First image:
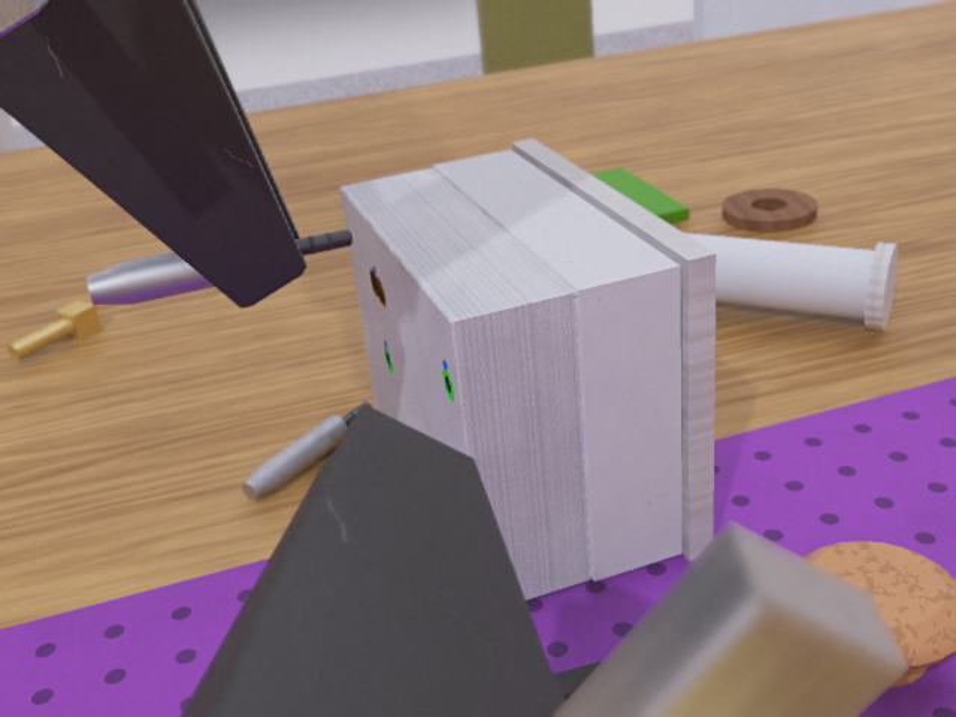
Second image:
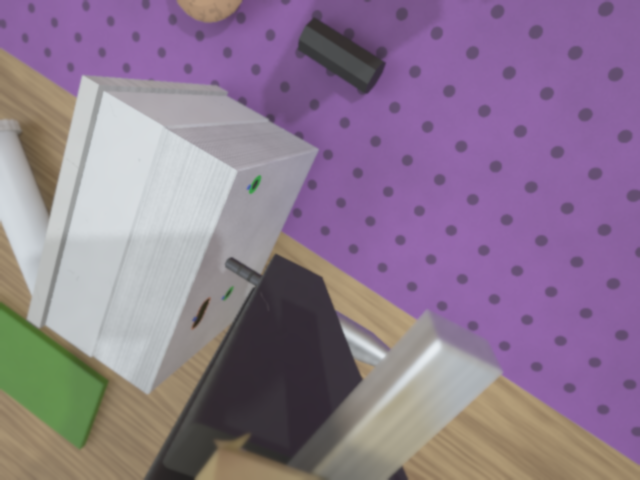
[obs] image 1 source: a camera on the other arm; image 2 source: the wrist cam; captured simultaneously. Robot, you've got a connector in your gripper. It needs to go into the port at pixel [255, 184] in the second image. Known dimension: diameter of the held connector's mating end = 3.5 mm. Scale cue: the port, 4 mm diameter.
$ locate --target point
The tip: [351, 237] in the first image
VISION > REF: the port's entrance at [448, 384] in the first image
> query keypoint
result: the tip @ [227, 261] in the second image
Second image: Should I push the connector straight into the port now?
No. Shift the connector 24.1 mm toward the top of the picture and 24.1 mm to the far side. Then guide it straight in.
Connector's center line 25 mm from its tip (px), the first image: [226, 262]
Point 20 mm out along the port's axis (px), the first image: [355, 408]
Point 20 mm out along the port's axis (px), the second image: [305, 214]
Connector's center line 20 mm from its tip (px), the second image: [288, 298]
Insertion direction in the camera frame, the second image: [-0.85, -0.51, 0.15]
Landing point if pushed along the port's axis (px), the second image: [188, 236]
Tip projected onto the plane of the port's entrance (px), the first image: [414, 223]
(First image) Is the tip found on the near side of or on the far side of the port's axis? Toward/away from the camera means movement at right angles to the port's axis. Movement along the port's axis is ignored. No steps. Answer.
Near side
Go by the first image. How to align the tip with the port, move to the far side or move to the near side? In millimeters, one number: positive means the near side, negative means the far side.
-3.8
